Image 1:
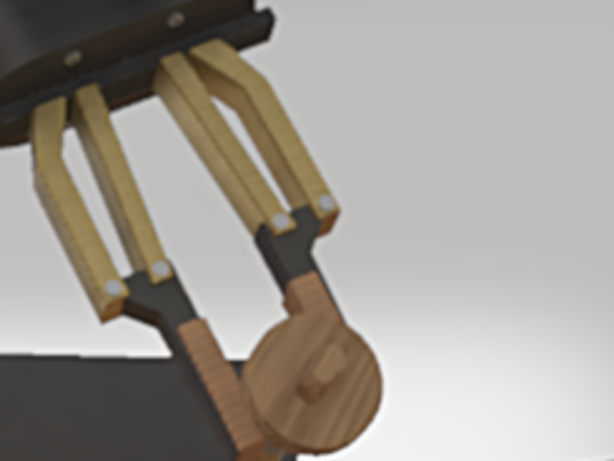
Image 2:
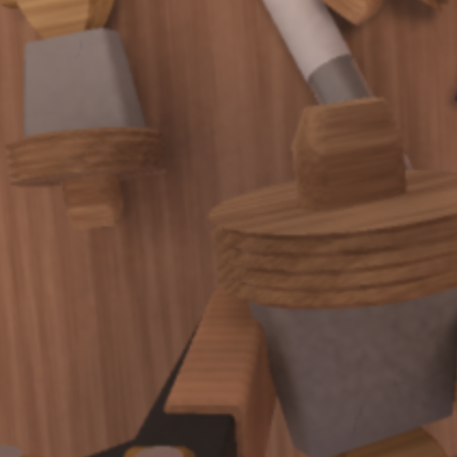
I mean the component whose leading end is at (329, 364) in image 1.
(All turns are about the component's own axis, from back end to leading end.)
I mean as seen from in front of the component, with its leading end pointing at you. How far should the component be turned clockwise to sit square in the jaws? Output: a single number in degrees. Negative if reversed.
31
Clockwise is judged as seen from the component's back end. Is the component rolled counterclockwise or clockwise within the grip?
clockwise
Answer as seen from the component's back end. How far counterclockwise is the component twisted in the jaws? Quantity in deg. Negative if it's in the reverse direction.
-31
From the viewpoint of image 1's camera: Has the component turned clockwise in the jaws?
no
